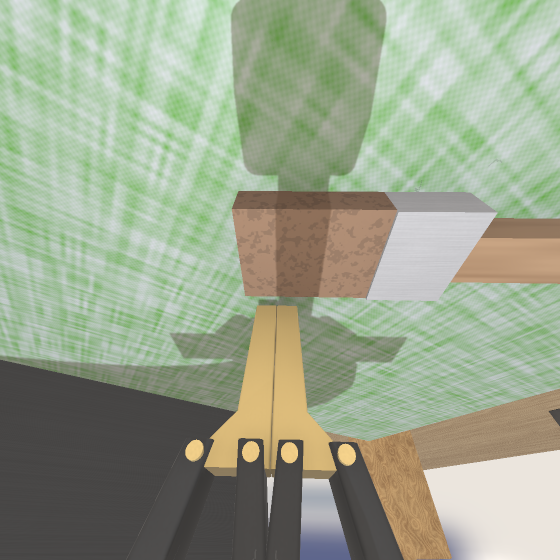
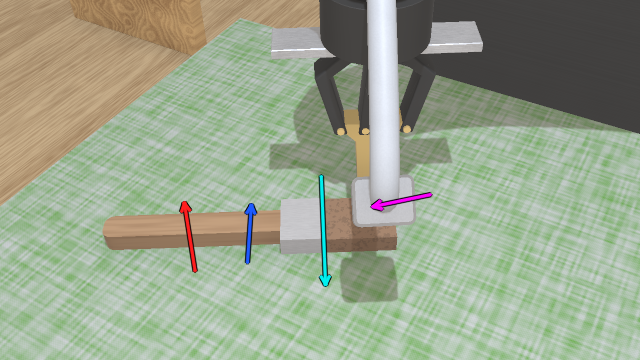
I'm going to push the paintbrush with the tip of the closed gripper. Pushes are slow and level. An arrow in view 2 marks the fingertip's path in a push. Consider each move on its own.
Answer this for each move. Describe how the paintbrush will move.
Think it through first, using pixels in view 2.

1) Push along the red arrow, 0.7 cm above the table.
Center of mass: (271, 226)
Path: (195, 270) to (184, 202)
Looking along the push, its line passes 5.1 cm left of the center of mass.
Pushing on the left turns it clockwise.
Answer: It slides, and turns clockwise by about 25° (seen from above).

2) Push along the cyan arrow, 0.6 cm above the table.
Center of mass: (271, 226)
Path: (321, 176) to (325, 284)
Looking along the push, its line passes 3.3 cm left of the center of mass.
Pushing on the left turns it clockwise.
Answer: It slides, and turns clockwise by about 40° (seen from above).
